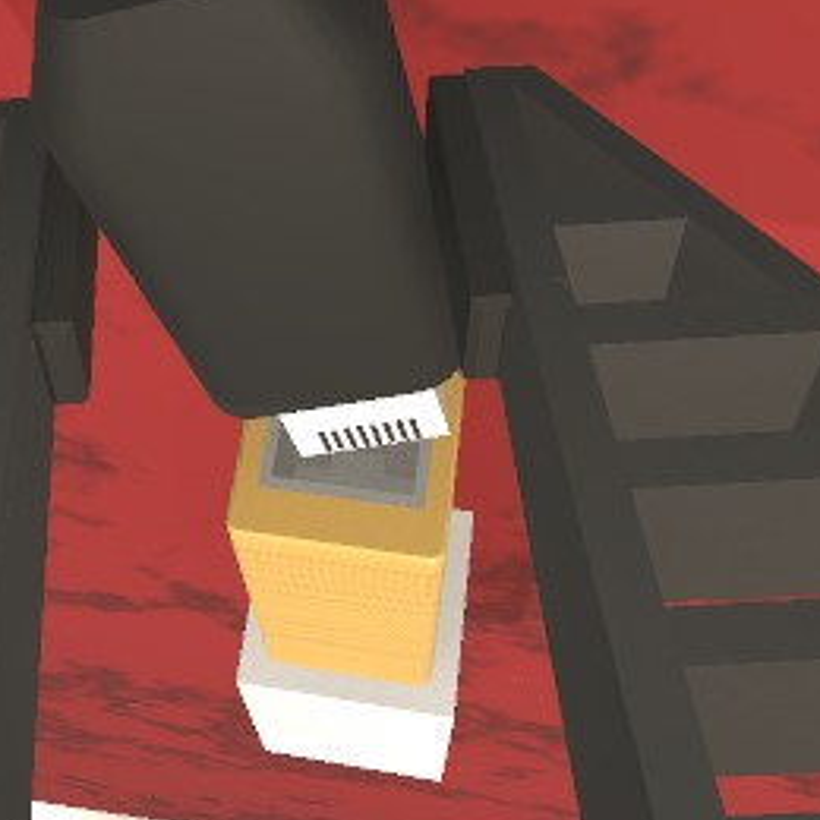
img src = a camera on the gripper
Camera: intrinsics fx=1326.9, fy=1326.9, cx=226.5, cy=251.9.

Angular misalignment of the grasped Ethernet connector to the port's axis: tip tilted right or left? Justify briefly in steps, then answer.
Tip at (371, 409)
30 mm back along its center line: (277, 194)
If it were straight, that would be at (366, 207)
The difference has a component of 88.6 px left
At about 16.6 px/mm, that's 88.6 / 16.6 = 5.3 mm
Its tail end leans asin(5.3 / 30) = 10° that way, so its tip points right
Answer: right
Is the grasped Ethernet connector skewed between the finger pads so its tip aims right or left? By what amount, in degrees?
13° right
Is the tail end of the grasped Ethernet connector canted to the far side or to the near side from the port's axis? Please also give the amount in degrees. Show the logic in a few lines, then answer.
Tip at (371, 409)
30 mm back along its center line: (277, 194)
If it were straight, that would be at (366, 207)
The difference has a component of 21.3 px to the far side
At about 13.97 px/mm, that's 21.3 / 13.97 = 1.5 mm
Its tail end leans asin(1.5 / 30) = 3° that way, so its tip points to the near side
Answer: 3° to the far side
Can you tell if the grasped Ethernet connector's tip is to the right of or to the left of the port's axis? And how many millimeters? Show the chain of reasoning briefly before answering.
Tip at (371, 409), port at (347, 447)
Gap along the axis ≈ 8.8 mm
Pushed straight in, it lands at (372, 450)
Its miss has a component of 24.9 px right
Scale that way ≈ 11.82 px/mm
Offset = 24.9 / 11.82 = 2.1 mm
Answer: 2.1 mm right
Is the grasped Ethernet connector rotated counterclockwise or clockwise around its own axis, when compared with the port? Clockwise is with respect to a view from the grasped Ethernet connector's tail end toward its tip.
counterclockwise
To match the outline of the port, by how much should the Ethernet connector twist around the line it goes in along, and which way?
Clockwise, 13°.
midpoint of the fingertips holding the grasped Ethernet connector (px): (259, 125)
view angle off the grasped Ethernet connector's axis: 28°
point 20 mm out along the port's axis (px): (340, 343)
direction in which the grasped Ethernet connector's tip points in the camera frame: [0.28, 0.53, 0.80]
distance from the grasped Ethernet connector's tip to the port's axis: 2.1 mm
